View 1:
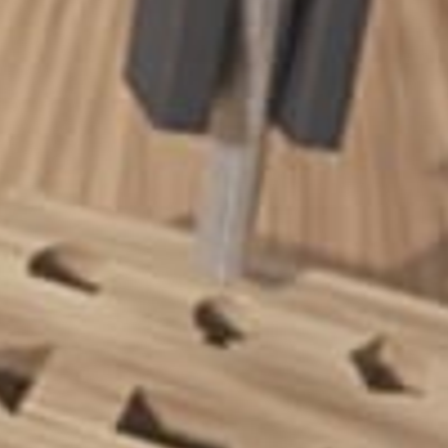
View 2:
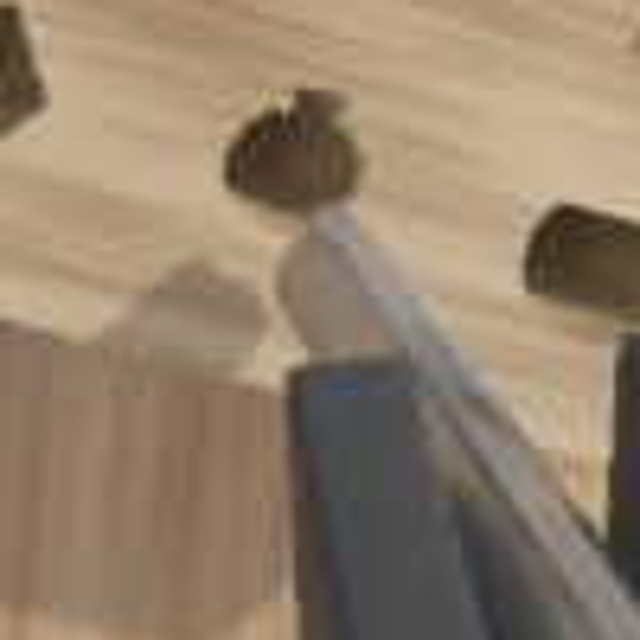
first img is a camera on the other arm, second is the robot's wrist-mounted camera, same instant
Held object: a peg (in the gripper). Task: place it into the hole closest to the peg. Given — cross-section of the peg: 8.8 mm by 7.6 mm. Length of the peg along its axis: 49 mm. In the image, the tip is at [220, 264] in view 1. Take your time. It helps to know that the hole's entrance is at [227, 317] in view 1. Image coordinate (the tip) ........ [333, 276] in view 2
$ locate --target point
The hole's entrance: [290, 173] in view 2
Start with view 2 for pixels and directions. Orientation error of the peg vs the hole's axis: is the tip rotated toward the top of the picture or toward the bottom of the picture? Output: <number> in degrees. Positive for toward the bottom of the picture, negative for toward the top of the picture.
0

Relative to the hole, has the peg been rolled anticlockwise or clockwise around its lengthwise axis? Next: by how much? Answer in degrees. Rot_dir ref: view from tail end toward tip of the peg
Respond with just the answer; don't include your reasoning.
anticlockwise, 26°

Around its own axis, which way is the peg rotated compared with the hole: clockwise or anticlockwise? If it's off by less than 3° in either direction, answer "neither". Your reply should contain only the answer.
anticlockwise

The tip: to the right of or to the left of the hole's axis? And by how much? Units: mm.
right, 1.3 mm

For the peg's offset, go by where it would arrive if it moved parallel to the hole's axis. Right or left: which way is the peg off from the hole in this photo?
It's off to the right.

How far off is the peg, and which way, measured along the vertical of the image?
4.4 mm toward the bottom

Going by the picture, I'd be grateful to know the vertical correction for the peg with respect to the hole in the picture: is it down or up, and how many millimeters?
Up, 4.4 mm

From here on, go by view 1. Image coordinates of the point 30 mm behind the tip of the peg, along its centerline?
[248, 69]

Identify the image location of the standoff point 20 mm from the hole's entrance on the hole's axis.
[246, 197]

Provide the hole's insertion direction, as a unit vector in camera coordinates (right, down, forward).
[-0.01, 0.72, 0.70]

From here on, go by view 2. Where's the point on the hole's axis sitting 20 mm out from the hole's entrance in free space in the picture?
[397, 329]

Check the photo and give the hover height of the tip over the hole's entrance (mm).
5.2 mm

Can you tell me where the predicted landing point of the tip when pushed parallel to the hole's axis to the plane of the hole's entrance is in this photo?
[308, 238]

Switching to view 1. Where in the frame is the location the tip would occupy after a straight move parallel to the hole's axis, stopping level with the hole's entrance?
[216, 293]

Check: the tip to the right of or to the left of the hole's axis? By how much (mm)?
left, 1.9 mm
